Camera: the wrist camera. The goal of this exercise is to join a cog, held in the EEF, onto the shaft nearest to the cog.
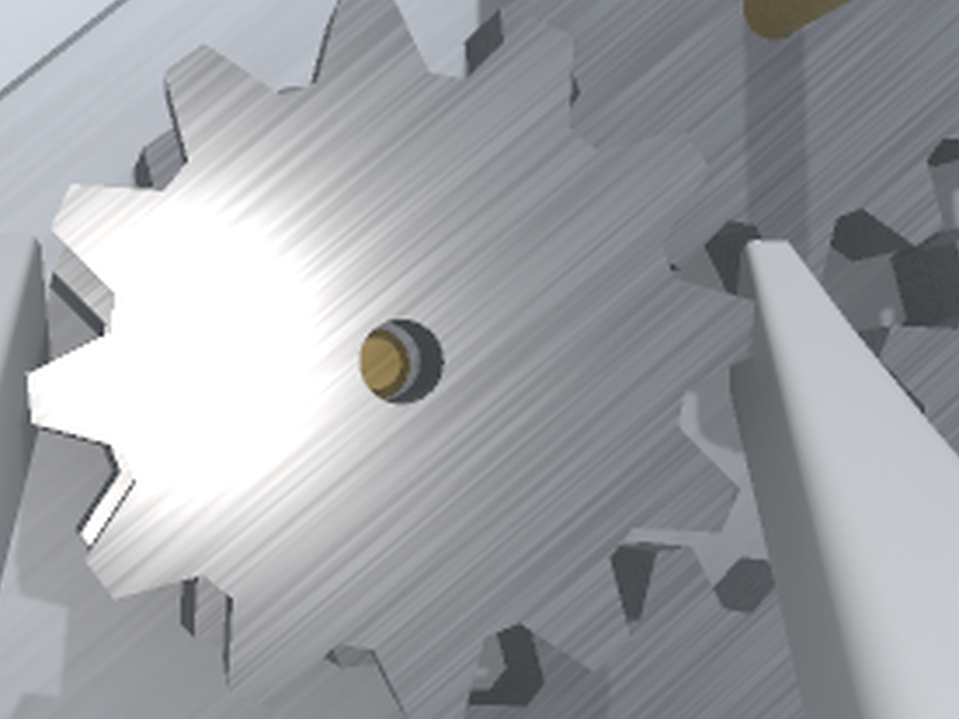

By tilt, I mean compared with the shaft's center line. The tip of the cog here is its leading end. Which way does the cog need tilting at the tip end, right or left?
Left
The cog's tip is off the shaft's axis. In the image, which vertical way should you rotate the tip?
Down
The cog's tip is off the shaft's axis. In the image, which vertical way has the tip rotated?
Up
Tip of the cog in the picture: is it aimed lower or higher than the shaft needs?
higher
